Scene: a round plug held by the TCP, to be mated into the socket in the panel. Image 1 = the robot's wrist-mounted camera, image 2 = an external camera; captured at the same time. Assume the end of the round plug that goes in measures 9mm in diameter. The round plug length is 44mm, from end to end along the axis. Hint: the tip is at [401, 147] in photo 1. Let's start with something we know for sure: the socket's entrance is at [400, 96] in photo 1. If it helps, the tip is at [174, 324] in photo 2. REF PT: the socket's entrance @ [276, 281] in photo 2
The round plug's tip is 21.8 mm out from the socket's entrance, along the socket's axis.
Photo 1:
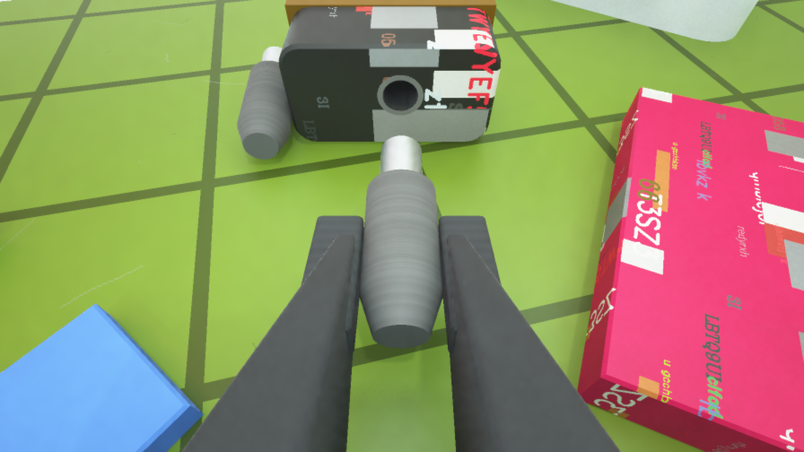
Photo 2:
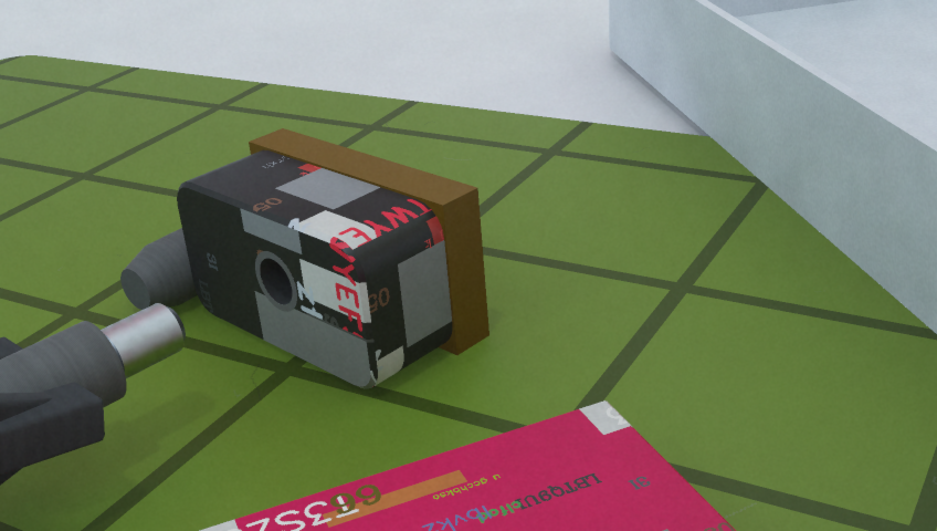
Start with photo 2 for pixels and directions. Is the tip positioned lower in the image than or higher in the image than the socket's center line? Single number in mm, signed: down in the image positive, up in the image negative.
-1
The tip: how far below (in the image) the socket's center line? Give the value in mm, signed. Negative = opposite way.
-1
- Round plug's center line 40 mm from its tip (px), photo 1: [401, 312]
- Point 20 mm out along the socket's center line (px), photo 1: [400, 147]
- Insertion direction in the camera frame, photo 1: [0.00, -0.79, 0.62]
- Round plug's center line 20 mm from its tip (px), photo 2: [68, 376]
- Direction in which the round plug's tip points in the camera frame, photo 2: [0.68, -0.38, 0.62]
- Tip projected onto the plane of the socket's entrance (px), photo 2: [275, 274]
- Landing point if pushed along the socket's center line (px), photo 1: [401, 90]
